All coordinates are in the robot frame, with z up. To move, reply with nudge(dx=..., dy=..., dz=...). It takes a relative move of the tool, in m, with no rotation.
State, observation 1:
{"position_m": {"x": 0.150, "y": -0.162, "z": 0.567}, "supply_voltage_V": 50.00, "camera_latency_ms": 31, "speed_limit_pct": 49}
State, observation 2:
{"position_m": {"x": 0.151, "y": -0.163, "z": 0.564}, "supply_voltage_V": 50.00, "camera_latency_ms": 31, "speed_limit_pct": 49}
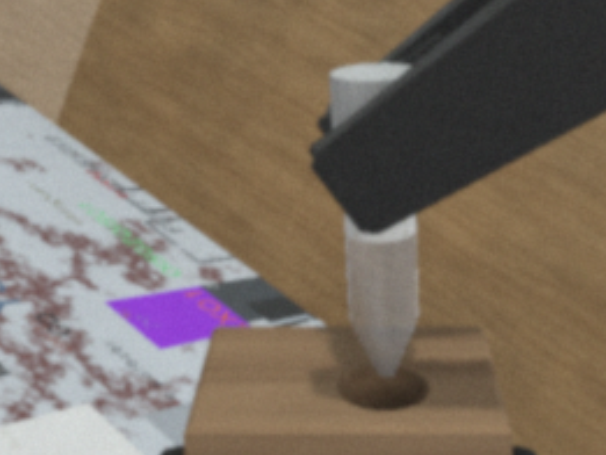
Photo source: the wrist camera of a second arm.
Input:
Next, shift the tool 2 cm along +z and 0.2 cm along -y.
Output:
nudge(dx=0.000, dy=-0.002, dz=0.020)
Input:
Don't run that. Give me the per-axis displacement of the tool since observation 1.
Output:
{"x": 0.001, "y": -0.001, "z": -0.003}
